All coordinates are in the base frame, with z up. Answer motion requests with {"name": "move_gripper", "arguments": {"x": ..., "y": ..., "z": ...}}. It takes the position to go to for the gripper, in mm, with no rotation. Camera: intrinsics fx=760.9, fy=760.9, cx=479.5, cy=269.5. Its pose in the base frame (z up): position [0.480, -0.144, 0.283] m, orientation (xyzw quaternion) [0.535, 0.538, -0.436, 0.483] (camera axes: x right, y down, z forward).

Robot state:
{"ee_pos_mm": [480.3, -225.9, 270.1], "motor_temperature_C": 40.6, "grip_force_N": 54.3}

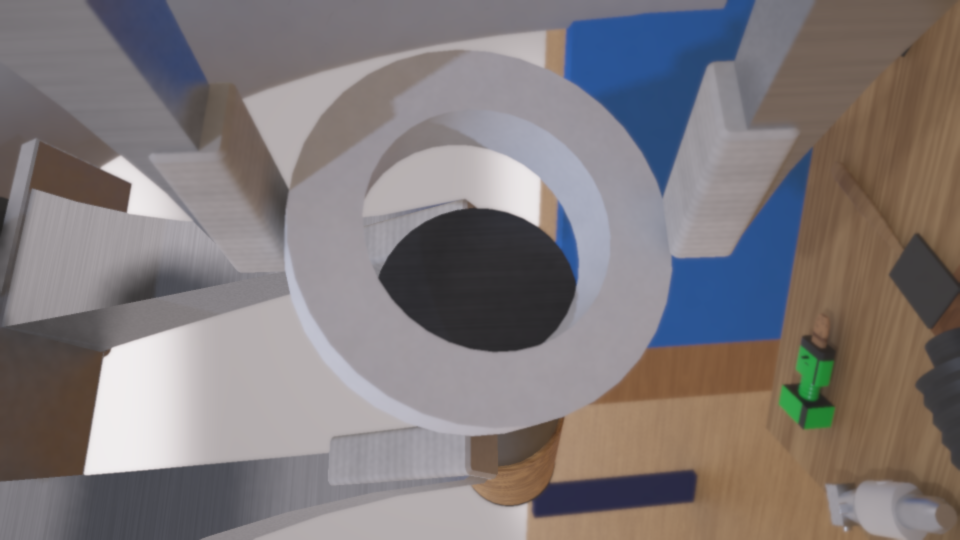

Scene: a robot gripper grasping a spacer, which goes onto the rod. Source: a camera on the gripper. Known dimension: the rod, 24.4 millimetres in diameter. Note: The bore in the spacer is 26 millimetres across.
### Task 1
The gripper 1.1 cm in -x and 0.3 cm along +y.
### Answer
{"name": "move_gripper", "arguments": {"x": 469.3, "y": -222.9, "z": 270.1}}
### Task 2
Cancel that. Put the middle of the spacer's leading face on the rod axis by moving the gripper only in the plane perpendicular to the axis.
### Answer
{"name": "move_gripper", "arguments": {"x": 483.4, "y": -224.5, "z": 270.4}}
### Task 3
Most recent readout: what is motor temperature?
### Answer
40.6 C
